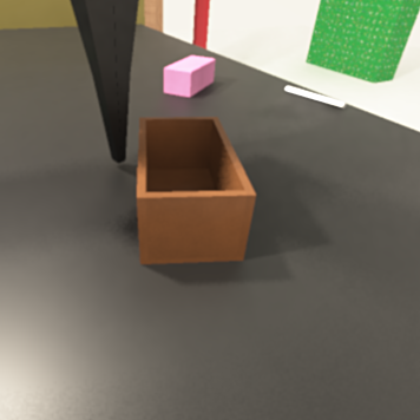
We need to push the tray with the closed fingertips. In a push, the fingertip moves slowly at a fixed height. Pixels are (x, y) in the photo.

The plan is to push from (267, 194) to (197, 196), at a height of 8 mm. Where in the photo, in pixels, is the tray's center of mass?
(184, 185)

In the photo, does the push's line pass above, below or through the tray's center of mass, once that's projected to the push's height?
Through it

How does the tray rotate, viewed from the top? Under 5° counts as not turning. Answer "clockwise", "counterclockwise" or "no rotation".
no rotation
